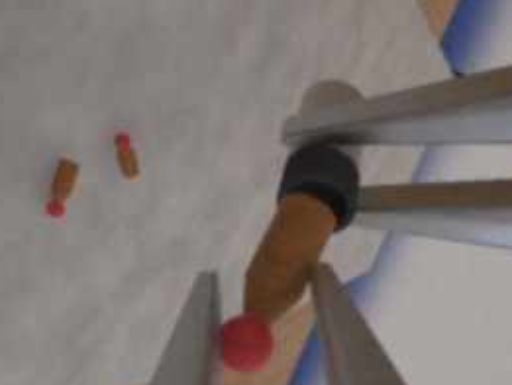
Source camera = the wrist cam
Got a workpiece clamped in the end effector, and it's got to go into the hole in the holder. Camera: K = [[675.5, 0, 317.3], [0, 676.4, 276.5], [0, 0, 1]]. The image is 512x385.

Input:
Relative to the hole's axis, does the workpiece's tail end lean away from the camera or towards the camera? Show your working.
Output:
If it were straight, the workpiece would be seen about 42° from end-on
It's seen about 60° from end-on
Its tail end leans 60 - 42 = 18° away from the camera, so its leading end points towards the camera
=> away
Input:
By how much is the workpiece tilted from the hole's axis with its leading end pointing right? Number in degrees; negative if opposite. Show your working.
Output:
Leading end at (309, 211)
30 mm back along its center line: (249, 335)
If it were straight, that would be at (287, 321)
The difference has a component of 36.8 px left
At about 5.45 px/mm, that's 36.8 / 5.45 = 6.8 mm
Its tail end leans asin(6.8 / 30) = 13° that way, so its leading end points right
=> +13
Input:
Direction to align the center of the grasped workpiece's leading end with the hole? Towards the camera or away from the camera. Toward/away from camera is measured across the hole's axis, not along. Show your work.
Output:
Leading end at (309, 211), hole at (315, 206)
Gap along the axis ≈ 22.9 mm
Pushed straight in, it lands at (321, 146)
Its miss has a component of 59.4 px towards the camera
Scale that way ≈ 3.27 px/mm
Offset = 59.4 / 3.27 = 18.2 mm
=> away
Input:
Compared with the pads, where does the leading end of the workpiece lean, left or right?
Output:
right
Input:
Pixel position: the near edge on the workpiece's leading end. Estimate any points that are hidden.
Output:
(310, 196)
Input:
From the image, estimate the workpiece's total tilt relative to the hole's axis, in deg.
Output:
22
